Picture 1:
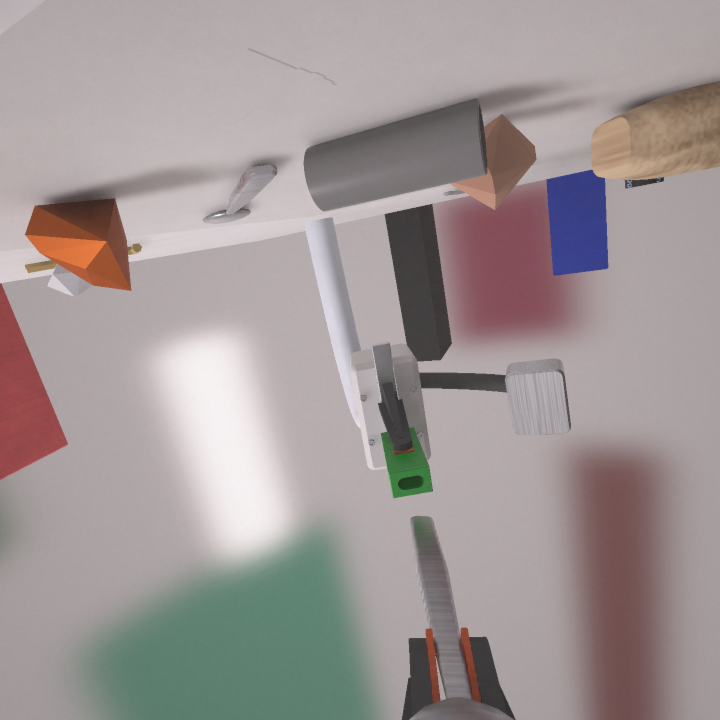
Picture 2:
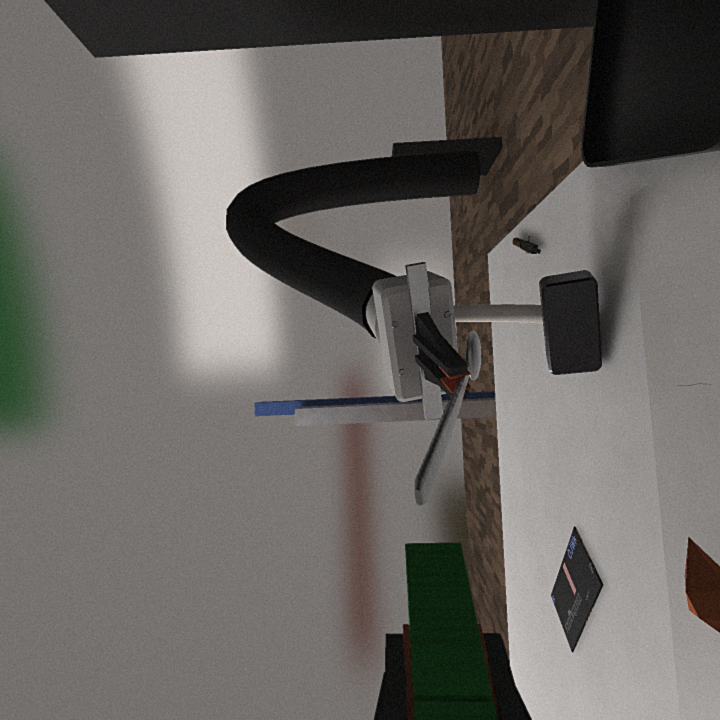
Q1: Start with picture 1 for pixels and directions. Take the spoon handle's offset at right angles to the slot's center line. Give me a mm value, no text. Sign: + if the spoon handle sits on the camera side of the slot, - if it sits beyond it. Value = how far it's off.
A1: -2

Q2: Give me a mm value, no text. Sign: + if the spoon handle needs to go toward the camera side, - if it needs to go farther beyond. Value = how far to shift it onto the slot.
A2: 2

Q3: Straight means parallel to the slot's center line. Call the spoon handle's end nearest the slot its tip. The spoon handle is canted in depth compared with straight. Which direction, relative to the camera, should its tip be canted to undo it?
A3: Toward the camera

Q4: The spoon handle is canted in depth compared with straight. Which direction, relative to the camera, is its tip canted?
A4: Away from the camera

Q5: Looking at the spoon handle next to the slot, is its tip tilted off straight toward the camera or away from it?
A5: Its tip is tilted off away from the camera.

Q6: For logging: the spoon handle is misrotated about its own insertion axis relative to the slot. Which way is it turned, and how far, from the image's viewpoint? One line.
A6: clockwise 9 degrees

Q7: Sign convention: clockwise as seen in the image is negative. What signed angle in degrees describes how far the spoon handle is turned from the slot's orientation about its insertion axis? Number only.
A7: -9
